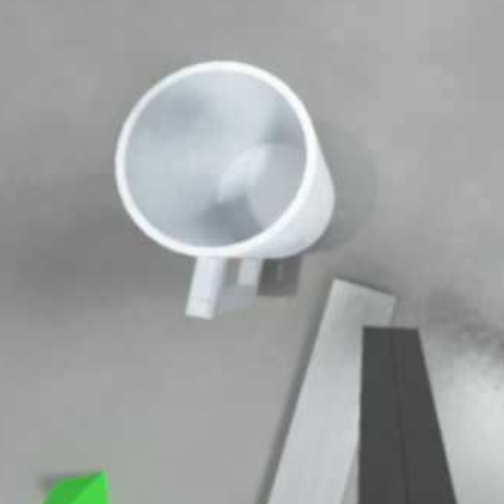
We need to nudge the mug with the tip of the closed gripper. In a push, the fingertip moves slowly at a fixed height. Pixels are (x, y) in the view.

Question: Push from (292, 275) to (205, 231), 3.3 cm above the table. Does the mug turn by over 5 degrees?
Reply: Yes
